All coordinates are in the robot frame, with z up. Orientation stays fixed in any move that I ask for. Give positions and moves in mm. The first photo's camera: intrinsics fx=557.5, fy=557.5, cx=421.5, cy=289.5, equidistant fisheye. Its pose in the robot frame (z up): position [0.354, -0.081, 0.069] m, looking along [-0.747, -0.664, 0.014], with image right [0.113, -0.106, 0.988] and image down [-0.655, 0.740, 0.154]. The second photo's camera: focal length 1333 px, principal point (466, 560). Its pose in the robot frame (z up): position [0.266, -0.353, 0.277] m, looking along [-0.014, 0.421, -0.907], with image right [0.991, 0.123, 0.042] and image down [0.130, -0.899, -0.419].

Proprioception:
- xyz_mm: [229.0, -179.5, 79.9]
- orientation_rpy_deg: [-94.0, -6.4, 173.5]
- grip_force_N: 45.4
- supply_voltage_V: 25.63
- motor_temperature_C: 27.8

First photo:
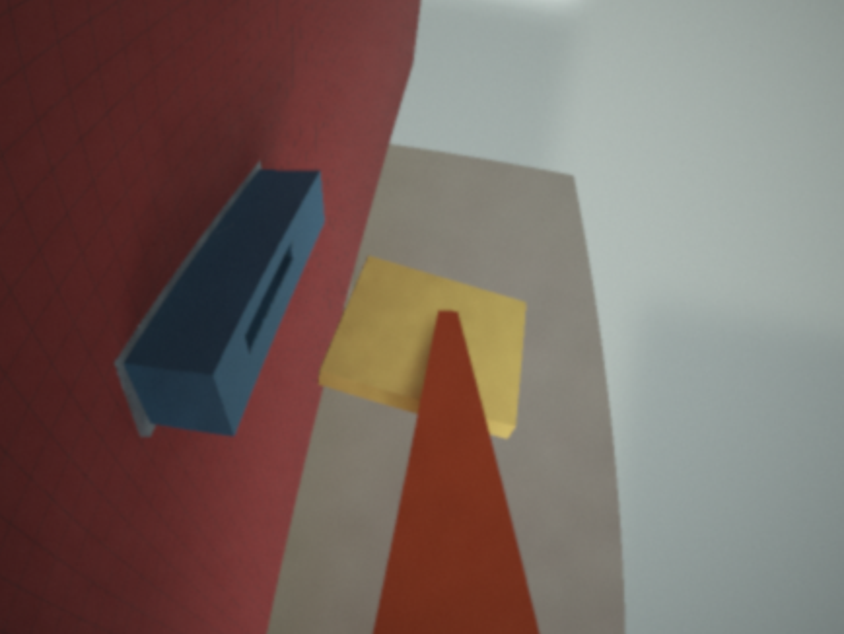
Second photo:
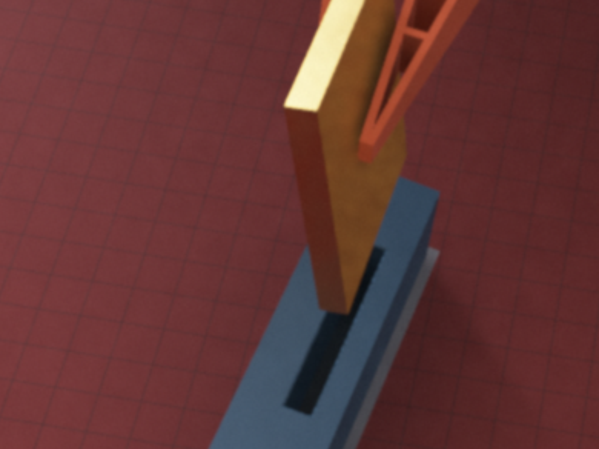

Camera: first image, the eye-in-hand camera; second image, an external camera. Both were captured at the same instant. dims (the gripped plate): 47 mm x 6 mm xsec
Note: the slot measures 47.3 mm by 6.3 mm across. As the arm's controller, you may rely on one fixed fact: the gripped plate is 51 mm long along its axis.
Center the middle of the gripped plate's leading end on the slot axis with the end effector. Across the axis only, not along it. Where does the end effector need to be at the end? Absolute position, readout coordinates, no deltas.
[226.0, -188.3, 80.0]
